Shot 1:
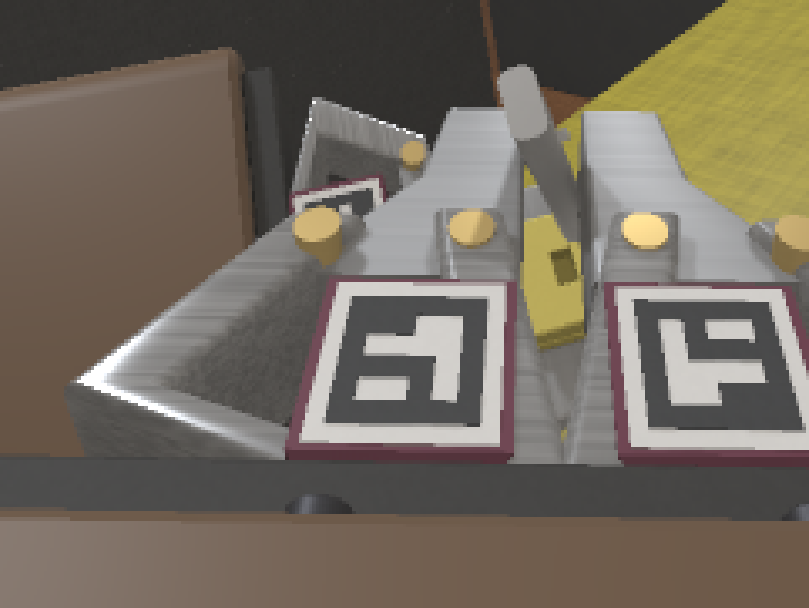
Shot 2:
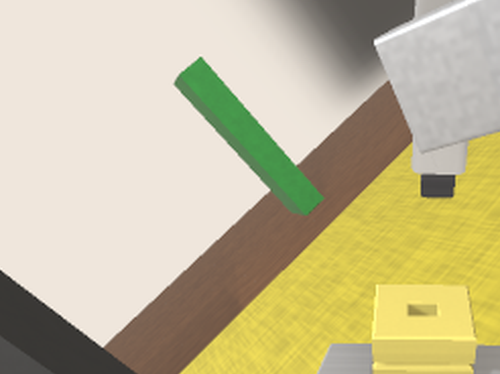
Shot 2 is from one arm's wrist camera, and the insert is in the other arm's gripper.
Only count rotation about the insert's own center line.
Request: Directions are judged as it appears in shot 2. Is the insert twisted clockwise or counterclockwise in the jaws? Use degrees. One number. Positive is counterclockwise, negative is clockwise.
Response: 15
